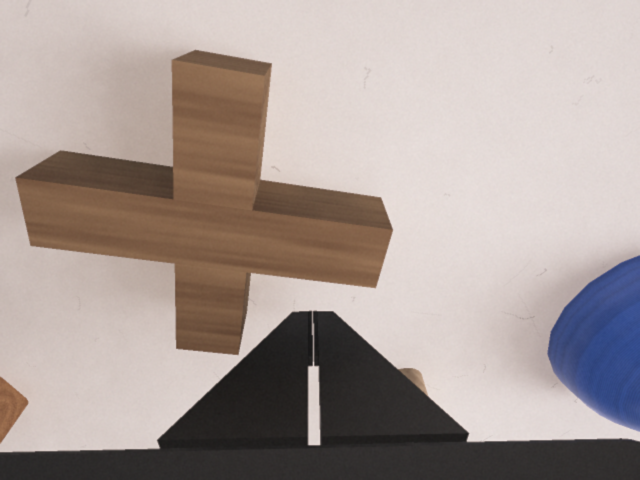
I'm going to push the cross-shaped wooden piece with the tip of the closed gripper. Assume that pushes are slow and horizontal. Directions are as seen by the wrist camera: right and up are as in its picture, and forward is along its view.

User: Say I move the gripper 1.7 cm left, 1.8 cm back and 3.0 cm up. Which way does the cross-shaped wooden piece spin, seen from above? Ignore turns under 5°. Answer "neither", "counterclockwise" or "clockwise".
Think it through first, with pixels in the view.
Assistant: The push goes from (312, 314) to (248, 219).
In the view, it goes mostly up.
The center of mass is at (219, 219).
The push's line passes right of the center of mass.
Pushing up, right of the center of mass, turns it counterclockwise.
Answer: counterclockwise

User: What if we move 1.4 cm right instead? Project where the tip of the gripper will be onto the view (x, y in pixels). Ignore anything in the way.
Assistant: (357, 314)

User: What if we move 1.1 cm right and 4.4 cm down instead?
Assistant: (347, 450)
